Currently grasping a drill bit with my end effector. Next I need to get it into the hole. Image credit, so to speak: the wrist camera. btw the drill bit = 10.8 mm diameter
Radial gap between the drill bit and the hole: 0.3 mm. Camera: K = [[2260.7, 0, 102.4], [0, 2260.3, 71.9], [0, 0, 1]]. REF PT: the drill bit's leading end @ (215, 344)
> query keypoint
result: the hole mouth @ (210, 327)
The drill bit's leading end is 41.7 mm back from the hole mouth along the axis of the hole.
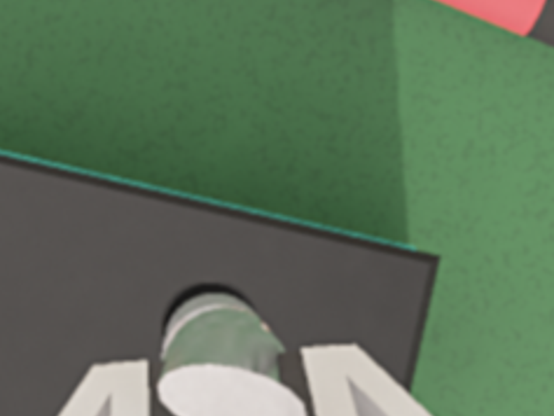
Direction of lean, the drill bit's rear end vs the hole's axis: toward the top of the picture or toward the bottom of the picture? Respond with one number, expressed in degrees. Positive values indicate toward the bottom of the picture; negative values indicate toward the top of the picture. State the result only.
0
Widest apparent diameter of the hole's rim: 91 px
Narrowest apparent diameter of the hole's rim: 90 px
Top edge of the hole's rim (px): (209, 282)
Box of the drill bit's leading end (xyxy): [175, 304, 255, 384]
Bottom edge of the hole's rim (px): (210, 373)
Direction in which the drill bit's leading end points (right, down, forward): [0.03, 0.07, 1.00]
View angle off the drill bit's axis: 3 deg
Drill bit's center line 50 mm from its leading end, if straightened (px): (223, 374)
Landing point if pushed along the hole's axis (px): (209, 327)
